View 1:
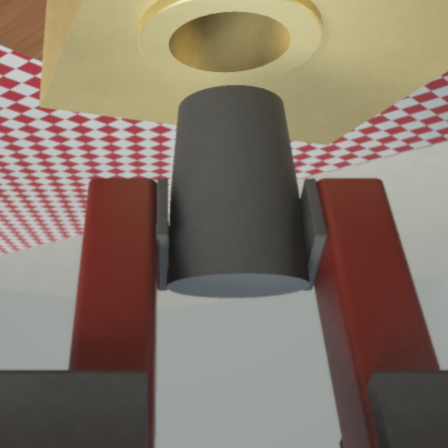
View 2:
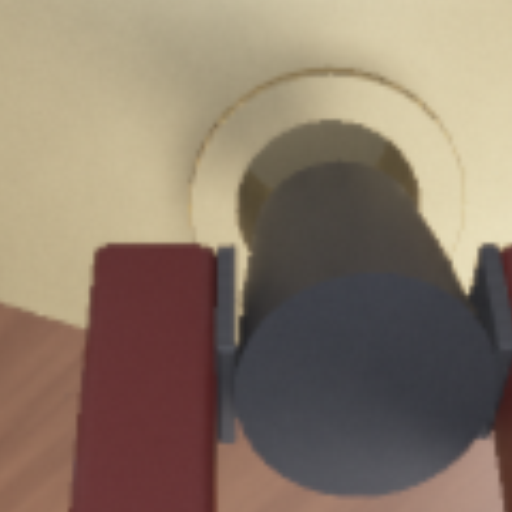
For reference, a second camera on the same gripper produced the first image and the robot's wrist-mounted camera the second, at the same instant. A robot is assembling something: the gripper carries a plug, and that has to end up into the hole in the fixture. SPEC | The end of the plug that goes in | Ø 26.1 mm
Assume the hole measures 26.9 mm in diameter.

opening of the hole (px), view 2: [328, 208]
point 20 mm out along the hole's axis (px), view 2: [340, 266]
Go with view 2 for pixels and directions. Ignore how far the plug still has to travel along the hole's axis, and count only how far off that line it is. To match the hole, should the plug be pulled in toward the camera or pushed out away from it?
Pushed out
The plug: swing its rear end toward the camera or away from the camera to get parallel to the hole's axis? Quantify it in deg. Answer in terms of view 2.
1 degree toward
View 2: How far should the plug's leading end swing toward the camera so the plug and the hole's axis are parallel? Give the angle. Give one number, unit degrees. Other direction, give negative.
-1
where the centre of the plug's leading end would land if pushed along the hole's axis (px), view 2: [329, 199]
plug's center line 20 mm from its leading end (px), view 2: [351, 311]
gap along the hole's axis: 14.9 mm
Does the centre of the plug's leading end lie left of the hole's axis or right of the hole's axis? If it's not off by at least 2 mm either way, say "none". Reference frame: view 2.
none
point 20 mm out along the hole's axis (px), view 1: [232, 128]
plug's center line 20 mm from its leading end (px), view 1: [234, 197]
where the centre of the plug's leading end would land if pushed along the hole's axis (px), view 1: [228, 47]
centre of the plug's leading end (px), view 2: [337, 240]
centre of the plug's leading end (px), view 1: [230, 108]
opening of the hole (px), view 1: [229, 44]
